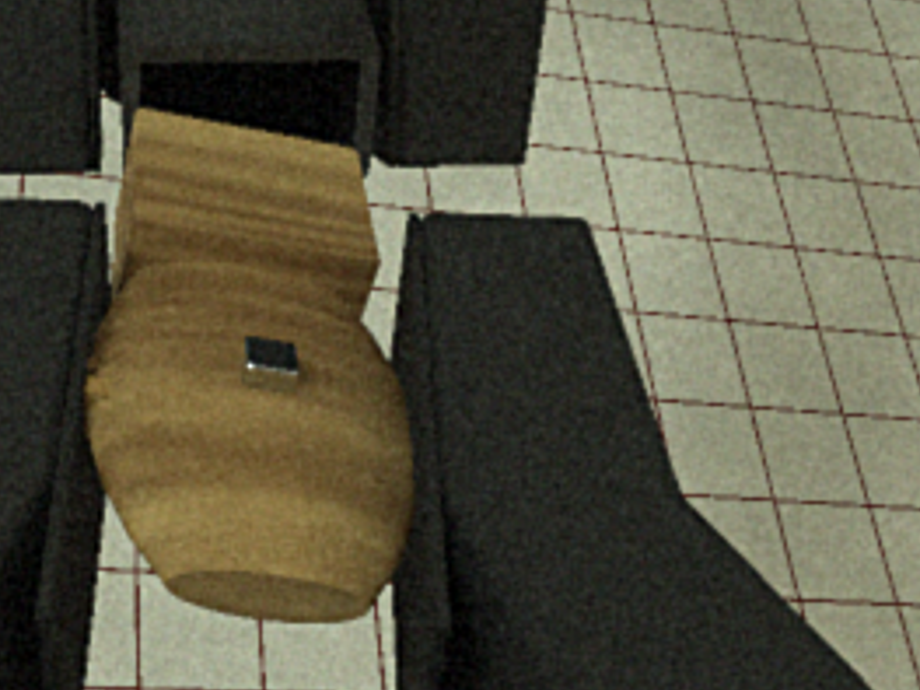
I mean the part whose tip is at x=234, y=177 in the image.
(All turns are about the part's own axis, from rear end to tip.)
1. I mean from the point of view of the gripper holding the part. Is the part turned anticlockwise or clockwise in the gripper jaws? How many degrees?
12° clockwise

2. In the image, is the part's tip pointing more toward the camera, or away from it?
Away

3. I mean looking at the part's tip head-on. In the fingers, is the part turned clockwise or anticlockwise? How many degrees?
12° anticlockwise
